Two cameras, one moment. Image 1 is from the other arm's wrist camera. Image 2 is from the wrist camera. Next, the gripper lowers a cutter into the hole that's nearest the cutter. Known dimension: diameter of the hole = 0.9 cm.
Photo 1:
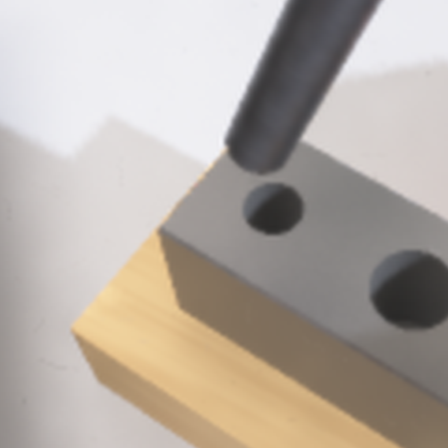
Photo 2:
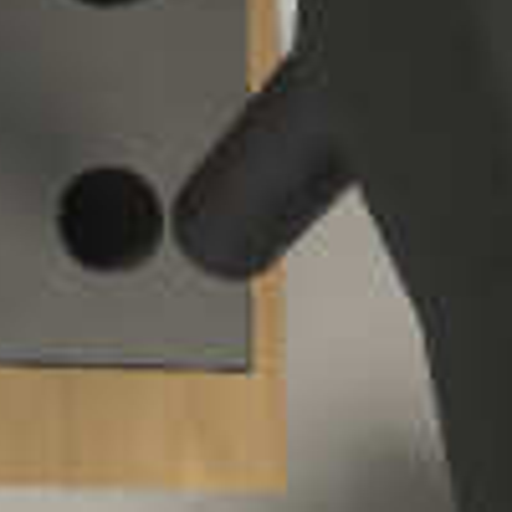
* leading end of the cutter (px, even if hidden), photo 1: (256, 147)
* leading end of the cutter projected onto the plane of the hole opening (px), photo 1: (263, 223)
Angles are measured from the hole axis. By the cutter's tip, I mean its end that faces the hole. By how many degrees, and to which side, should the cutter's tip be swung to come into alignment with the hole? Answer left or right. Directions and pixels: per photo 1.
17 degrees, right
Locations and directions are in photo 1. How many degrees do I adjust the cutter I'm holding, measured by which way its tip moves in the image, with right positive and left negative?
17°
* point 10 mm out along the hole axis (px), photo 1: (270, 171)
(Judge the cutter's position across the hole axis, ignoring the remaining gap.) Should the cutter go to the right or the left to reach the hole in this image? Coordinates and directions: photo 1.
The right
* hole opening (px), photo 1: (273, 208)
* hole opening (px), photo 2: (110, 220)
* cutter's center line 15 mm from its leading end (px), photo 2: (275, 171)
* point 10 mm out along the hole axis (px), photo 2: (149, 224)
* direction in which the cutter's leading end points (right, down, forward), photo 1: [-0.31, 0.40, 0.86]
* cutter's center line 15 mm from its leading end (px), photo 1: (287, 87)
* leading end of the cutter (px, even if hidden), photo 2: (226, 227)
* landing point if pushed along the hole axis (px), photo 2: (143, 218)
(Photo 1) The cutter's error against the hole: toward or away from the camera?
Toward
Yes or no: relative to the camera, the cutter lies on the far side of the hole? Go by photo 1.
No
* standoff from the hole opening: 19 mm
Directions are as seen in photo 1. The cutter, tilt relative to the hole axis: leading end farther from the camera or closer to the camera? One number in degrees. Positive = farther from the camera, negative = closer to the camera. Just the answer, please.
7
